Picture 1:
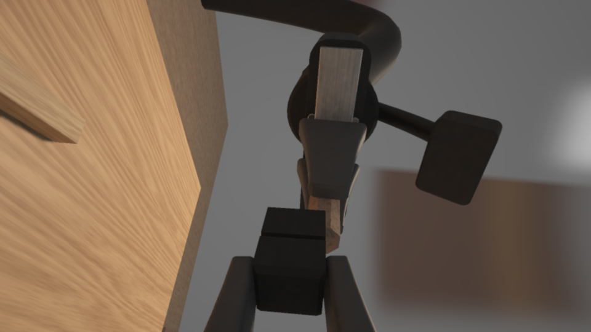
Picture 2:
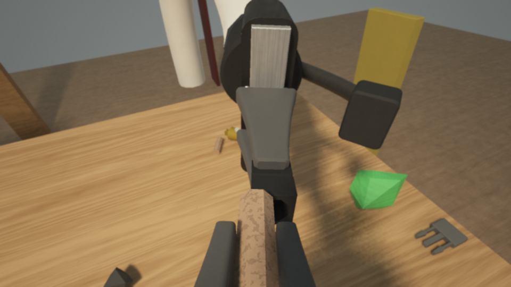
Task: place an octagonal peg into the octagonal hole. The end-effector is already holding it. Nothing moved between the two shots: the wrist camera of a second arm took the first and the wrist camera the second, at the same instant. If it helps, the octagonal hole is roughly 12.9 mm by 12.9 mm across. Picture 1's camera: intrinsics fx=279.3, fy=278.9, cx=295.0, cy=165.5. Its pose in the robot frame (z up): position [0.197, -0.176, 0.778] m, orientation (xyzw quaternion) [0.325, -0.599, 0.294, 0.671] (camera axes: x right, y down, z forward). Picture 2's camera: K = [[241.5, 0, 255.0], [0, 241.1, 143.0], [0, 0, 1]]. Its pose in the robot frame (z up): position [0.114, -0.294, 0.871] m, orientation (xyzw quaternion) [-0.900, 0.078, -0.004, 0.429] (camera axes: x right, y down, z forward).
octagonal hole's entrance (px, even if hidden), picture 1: [296, 229]
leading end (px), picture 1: [321, 240]
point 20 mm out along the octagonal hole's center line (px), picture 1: [300, 193]
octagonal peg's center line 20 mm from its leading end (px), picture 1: [324, 205]
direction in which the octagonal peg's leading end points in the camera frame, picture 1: [-0.13, 0.48, -0.87]
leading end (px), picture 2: [256, 201]
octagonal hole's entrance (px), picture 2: [273, 210]
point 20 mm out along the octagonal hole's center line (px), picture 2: [277, 256]
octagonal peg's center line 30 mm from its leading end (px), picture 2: [255, 280]
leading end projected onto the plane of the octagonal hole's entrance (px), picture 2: [256, 195]
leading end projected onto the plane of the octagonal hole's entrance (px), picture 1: [321, 247]

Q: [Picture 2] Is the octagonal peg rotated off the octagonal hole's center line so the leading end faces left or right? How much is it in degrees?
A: right, 1.4°

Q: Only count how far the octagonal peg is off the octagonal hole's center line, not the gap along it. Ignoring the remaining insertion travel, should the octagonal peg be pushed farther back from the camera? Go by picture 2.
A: Yes.

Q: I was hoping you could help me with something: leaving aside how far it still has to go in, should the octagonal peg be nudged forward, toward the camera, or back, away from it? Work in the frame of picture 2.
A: back

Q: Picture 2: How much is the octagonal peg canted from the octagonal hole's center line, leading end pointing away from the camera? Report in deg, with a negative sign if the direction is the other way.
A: 2.6

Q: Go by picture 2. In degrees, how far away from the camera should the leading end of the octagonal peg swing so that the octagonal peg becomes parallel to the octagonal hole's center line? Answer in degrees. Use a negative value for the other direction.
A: -2.6

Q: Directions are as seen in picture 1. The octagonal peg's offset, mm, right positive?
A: 9 mm

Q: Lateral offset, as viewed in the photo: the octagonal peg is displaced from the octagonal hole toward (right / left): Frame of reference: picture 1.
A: Right
